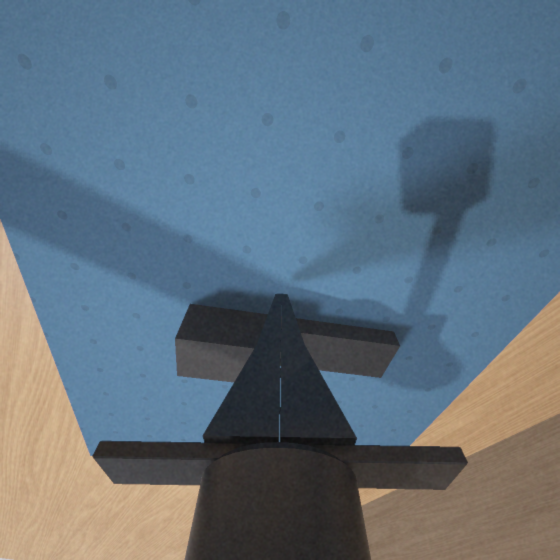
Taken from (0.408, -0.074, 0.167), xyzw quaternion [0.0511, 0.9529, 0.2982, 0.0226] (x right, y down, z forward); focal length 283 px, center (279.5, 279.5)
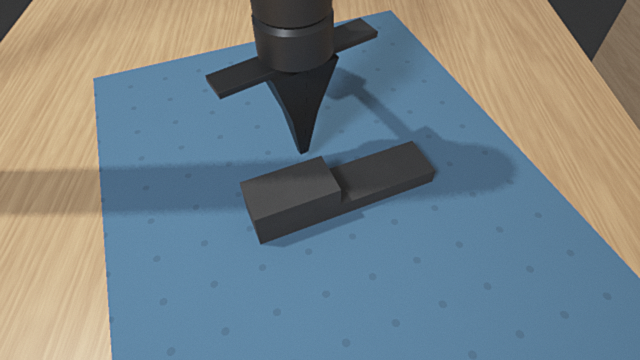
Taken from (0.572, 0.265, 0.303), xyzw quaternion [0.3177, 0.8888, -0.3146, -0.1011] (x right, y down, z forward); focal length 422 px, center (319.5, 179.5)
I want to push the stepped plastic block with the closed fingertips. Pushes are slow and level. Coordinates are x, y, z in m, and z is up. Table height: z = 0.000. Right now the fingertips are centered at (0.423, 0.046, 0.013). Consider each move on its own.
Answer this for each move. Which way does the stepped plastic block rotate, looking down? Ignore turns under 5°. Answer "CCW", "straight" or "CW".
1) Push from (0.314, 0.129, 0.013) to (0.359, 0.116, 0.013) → straight
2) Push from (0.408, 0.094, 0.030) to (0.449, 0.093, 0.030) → straight
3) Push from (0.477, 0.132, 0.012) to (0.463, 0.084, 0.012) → CW
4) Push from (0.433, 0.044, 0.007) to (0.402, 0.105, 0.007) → CW
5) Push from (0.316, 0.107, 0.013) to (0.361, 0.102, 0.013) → straight
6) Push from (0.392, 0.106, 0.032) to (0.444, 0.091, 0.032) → straight
